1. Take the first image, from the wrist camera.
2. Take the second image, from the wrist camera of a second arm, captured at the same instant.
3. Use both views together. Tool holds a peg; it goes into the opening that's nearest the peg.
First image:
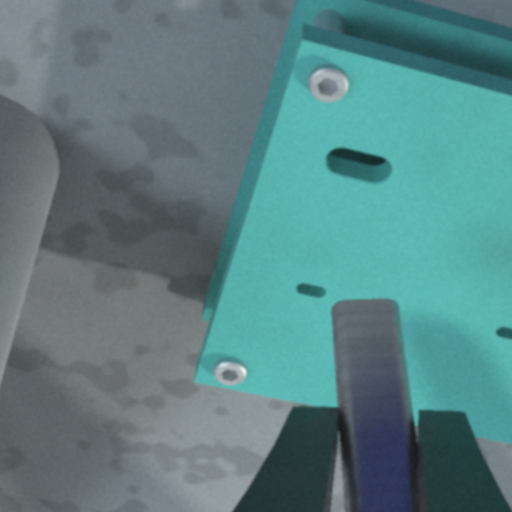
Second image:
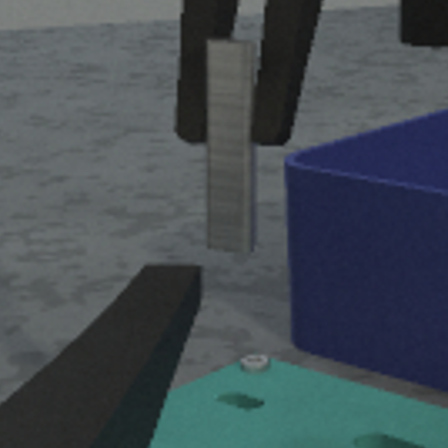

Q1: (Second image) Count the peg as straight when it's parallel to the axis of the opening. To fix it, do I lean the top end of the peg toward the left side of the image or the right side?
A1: Left side

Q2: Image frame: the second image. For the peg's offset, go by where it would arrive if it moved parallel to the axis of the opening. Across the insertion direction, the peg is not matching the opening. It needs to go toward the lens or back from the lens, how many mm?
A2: Back from the lens, 1.8 mm.

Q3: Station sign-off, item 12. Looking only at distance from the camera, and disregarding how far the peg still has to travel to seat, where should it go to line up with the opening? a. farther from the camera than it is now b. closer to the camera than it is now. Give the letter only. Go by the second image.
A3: a

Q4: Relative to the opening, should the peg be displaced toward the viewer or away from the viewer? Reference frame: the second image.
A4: Away from the viewer
